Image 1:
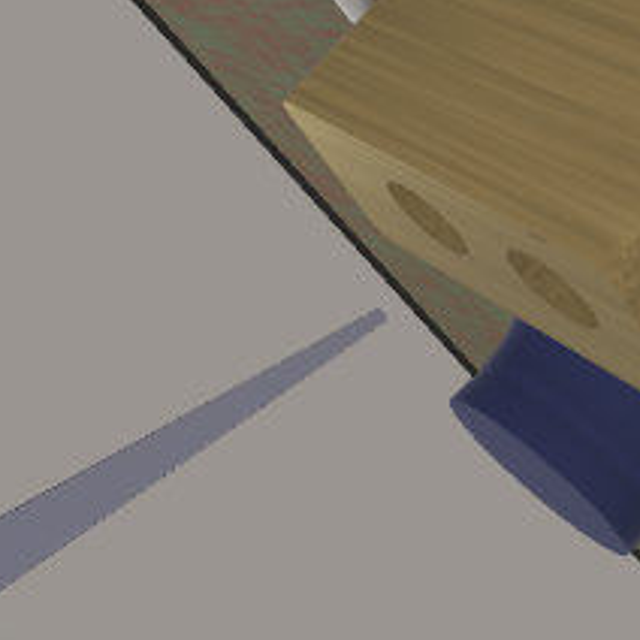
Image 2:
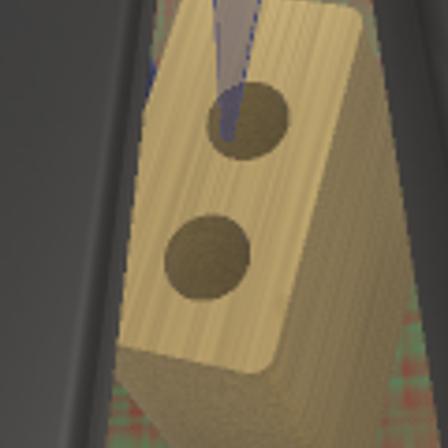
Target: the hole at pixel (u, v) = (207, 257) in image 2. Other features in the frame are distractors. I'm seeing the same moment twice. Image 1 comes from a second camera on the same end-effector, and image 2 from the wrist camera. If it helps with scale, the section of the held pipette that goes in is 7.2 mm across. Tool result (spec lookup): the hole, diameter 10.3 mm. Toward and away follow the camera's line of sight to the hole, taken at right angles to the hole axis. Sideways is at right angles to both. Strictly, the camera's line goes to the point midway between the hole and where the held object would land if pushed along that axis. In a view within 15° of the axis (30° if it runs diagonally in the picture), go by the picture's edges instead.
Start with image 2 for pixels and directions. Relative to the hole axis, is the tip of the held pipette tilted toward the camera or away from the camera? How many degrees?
Away, 7.5°
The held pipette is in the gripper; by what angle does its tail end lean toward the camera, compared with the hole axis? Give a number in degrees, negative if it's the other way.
7.5
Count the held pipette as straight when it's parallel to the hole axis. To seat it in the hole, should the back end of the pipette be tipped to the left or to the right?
left
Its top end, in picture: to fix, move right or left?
left
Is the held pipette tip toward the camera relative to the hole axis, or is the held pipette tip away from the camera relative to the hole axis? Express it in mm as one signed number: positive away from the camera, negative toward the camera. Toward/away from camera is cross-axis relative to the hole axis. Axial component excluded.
6.3
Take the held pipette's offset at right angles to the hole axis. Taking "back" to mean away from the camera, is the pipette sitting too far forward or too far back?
too far back
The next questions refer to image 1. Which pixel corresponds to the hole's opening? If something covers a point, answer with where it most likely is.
(551, 289)
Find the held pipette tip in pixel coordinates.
(382, 314)
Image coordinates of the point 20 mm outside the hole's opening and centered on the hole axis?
(376, 459)
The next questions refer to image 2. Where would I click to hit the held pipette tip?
(227, 136)
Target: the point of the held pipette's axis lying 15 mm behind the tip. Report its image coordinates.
(231, 70)
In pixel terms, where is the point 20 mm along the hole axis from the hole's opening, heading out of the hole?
(159, 180)
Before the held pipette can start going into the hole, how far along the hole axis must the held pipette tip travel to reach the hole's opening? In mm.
9.8 mm
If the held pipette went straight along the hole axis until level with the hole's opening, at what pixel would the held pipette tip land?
(247, 174)
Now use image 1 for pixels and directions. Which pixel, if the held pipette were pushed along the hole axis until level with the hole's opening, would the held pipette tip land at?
(464, 232)
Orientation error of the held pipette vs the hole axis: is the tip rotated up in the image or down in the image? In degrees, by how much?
Down, 13.8°
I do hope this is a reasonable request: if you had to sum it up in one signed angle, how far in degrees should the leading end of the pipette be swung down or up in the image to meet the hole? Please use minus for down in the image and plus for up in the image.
+13.8°
